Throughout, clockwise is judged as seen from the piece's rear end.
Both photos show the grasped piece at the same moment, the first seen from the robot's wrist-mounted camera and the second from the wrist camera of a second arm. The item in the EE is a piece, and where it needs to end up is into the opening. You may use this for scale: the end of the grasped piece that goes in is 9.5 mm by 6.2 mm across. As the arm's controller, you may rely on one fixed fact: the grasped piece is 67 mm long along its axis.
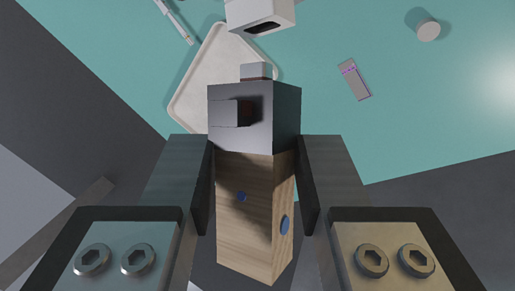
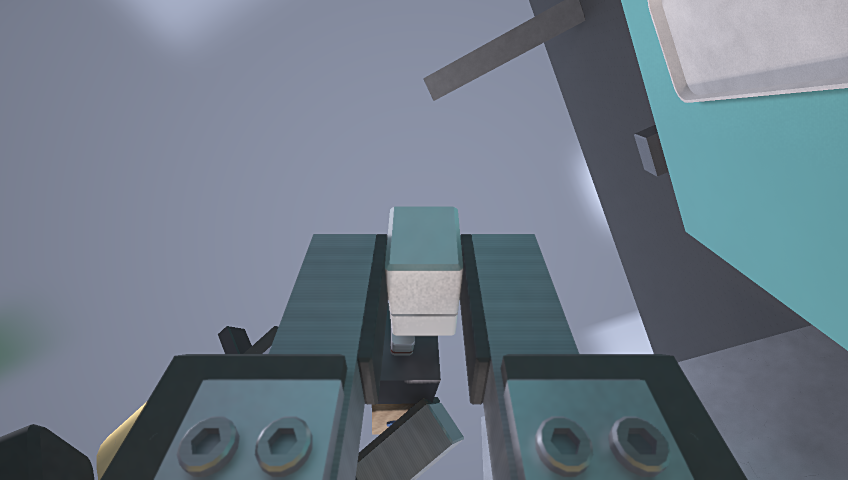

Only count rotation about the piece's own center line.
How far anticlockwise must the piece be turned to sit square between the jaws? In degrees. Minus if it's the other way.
-32
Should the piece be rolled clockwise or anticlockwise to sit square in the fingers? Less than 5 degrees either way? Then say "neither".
Clockwise
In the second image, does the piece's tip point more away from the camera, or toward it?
Toward
